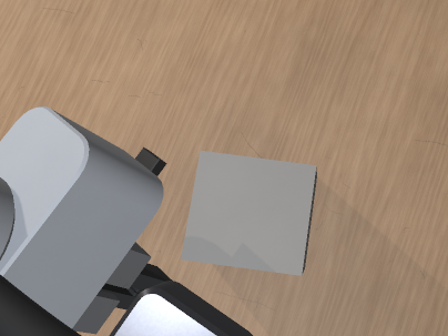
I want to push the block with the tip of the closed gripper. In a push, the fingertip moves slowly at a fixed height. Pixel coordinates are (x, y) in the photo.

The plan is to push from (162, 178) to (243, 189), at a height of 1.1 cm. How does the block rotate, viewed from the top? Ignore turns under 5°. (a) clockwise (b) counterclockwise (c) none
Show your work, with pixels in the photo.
In the photo, it goes mostly right.
The center of mass is at (256, 213).
The push's line passes above the center of mass.
Pushing right, above the center of mass, turns it clockwise.
Answer: a
